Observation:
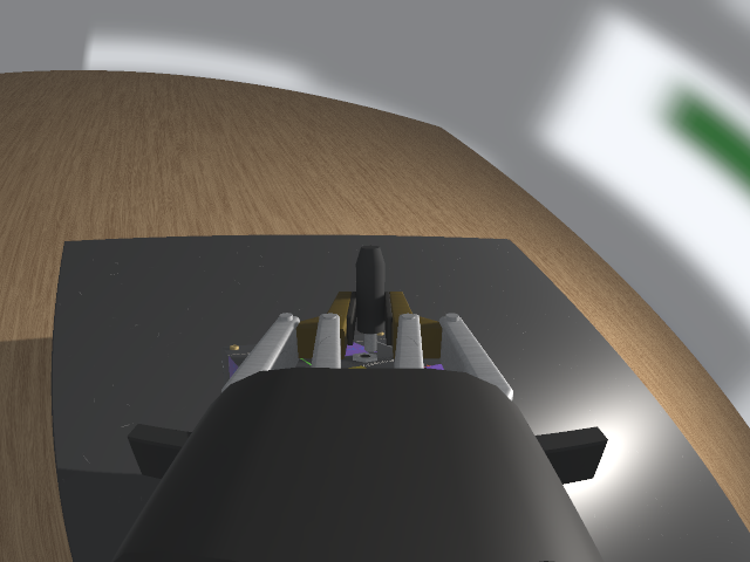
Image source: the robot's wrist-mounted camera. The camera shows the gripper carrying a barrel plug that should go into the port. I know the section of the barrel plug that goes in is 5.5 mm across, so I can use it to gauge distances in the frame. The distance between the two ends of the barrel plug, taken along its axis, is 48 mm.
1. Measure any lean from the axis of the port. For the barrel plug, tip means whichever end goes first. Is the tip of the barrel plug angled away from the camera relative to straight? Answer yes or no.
yes
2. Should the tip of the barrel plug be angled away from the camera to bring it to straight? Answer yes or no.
no
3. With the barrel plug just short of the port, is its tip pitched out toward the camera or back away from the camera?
Back away from the camera
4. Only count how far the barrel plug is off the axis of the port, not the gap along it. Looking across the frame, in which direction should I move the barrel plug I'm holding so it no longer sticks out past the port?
To the left.
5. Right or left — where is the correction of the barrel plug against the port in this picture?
Left
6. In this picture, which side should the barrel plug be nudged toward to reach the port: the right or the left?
It should be nudged toward the left.
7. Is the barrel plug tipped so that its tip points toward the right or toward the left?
Its tip points toward the right.
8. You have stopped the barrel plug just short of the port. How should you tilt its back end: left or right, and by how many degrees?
Right, 2°
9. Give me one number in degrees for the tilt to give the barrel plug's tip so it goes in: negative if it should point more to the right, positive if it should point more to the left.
+2°
